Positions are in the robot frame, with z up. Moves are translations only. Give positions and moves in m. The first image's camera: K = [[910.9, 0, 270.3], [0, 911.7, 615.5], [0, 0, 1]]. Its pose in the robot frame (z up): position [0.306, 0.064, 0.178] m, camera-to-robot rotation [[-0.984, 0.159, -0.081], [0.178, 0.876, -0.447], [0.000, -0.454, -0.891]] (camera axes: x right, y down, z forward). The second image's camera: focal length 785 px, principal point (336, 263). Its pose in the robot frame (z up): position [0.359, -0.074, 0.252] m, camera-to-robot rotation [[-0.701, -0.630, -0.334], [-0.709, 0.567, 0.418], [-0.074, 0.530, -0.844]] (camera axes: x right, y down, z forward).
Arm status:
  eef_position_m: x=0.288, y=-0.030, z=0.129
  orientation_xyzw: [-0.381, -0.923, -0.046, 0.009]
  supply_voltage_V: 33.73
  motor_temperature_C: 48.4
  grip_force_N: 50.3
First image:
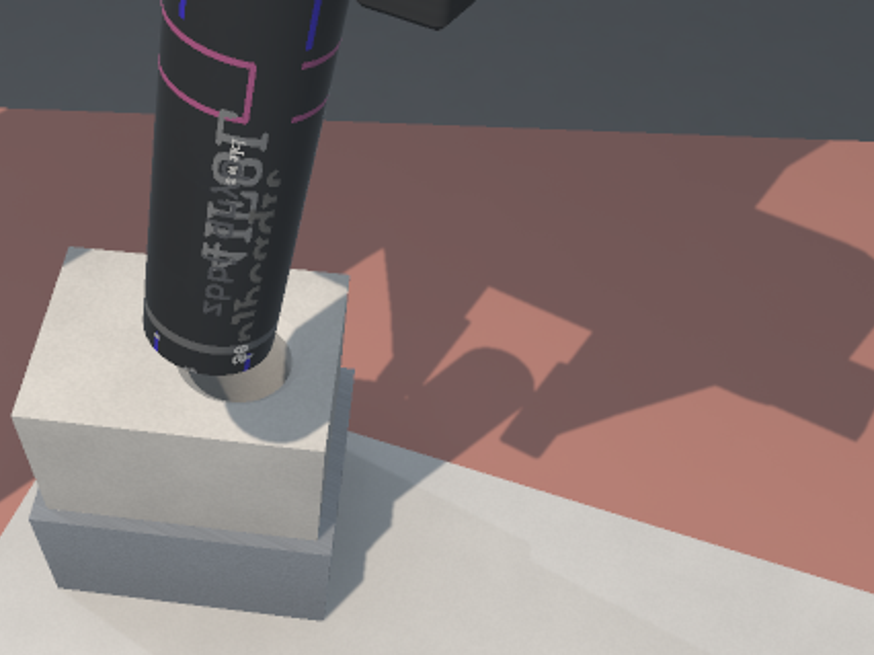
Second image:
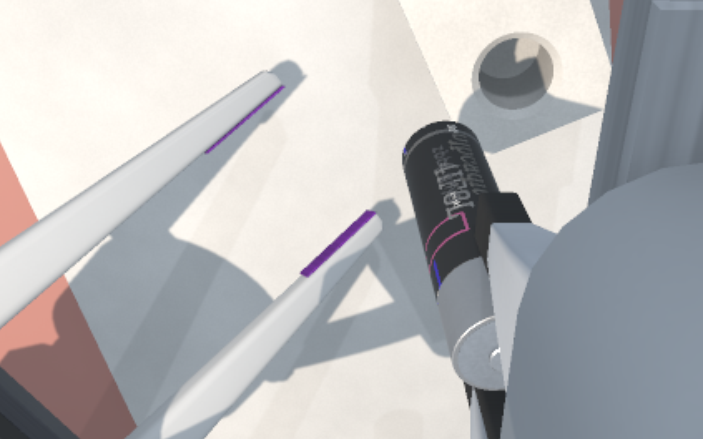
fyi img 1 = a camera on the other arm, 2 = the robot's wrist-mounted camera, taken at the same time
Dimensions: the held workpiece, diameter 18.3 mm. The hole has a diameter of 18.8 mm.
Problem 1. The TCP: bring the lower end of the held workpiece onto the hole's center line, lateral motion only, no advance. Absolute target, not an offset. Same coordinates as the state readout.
x=0.281, y=-0.051, z=0.129

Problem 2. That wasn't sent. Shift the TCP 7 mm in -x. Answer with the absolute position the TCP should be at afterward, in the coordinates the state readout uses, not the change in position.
x=0.281, y=-0.030, z=0.129
